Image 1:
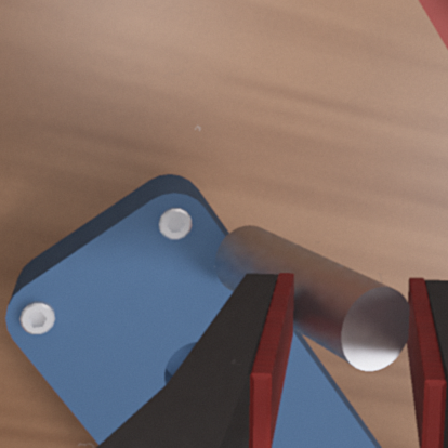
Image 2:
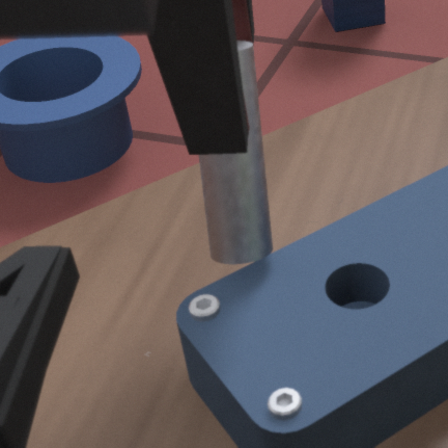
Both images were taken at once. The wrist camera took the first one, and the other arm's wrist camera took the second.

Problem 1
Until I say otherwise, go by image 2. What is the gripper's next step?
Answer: Swing the gripped peg's rear end 19 degrees to the near side, pivoting on its leading end. Shift the gripped peg 20.6 mm right and 9.8 mm to the near side. Then guide it straight in.
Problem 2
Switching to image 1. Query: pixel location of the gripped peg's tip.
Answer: (246, 258)
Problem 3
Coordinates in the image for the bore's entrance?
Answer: (199, 374)
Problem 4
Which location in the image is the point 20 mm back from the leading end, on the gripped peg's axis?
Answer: (305, 290)
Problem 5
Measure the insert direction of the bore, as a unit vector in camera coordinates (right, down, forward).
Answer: [-0.23, -0.15, 0.96]
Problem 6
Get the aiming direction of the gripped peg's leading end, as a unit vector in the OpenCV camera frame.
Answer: [-0.55, -0.12, 0.83]
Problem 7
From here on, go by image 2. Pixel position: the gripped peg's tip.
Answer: (241, 251)
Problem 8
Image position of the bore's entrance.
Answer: (357, 285)
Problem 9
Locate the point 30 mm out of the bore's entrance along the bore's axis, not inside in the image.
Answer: (349, 155)
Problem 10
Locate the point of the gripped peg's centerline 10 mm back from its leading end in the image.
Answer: (236, 201)
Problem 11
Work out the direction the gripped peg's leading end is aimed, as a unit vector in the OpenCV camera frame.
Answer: [0.05, 0.96, 0.28]
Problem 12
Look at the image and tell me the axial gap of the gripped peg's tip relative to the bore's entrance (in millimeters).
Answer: 3.0 mm
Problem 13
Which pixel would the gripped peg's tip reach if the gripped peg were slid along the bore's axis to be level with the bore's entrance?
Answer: (243, 263)
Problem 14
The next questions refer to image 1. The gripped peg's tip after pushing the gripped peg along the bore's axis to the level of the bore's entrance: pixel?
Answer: (243, 253)
